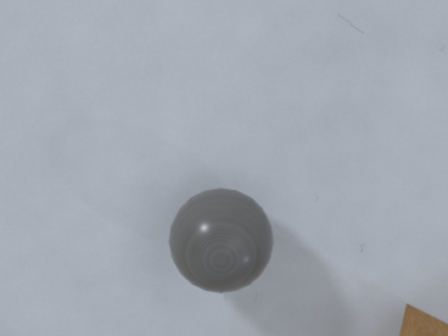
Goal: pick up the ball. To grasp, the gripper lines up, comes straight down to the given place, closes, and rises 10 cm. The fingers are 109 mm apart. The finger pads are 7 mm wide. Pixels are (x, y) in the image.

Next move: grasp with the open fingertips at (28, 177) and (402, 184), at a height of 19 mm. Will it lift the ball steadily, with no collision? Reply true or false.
false
